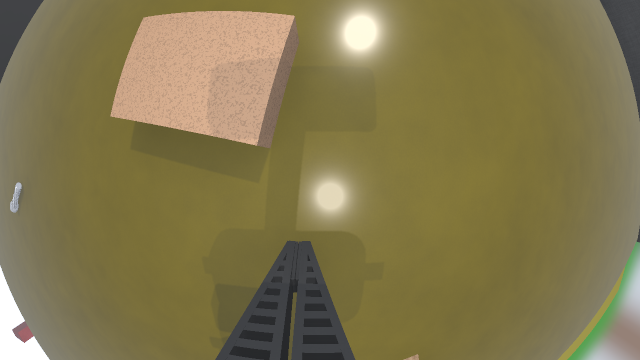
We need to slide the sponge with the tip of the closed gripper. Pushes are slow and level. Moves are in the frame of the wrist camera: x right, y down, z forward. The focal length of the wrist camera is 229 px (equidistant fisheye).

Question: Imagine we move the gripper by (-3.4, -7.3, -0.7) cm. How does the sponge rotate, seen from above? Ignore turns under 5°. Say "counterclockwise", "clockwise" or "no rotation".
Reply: counterclockwise
